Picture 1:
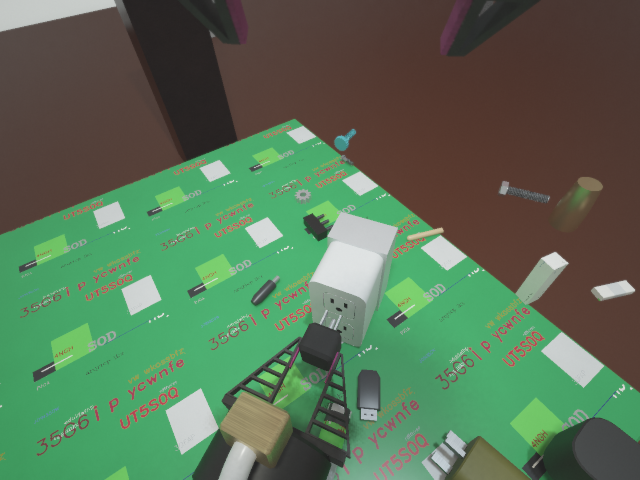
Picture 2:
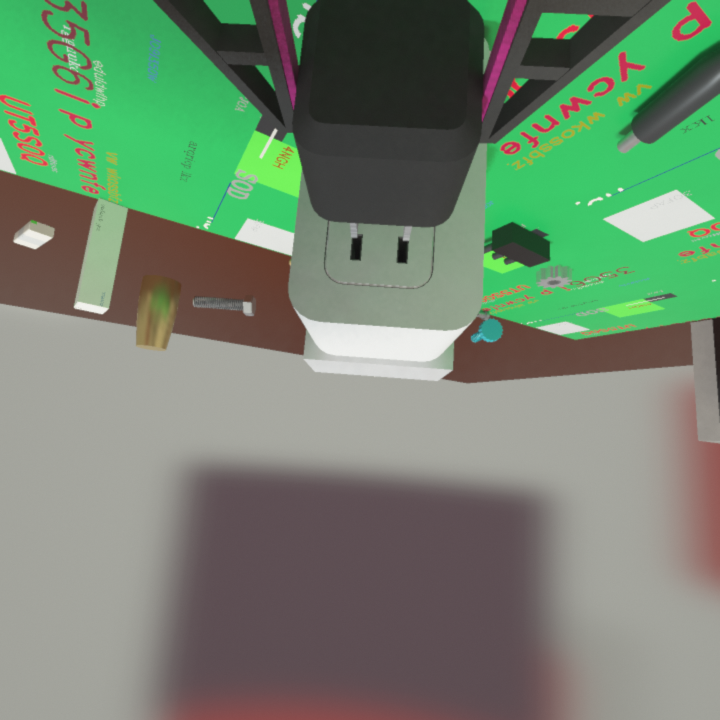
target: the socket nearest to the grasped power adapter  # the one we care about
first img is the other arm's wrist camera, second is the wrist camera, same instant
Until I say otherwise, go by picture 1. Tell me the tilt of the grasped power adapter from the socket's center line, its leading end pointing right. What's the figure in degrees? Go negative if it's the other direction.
0
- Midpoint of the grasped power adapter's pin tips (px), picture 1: (334, 316)
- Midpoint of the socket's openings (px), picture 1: (338, 306)
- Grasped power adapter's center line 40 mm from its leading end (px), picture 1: (315, 359)
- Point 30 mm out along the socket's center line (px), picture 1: (325, 335)
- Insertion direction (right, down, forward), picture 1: [0.40, -0.71, 0.58]
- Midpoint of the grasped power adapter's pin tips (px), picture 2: (382, 208)
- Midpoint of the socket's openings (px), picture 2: (380, 231)
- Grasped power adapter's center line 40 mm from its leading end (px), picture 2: (390, 65)
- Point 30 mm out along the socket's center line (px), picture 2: (385, 159)
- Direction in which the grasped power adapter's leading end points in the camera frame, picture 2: [0.02, 0.18, 0.98]
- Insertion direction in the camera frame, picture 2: [0.02, 0.17, 0.98]
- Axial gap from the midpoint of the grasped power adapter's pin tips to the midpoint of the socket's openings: 11 mm
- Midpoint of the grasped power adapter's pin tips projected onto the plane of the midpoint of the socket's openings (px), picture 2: (380, 230)
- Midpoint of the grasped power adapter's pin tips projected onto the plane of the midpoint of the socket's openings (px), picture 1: (338, 306)
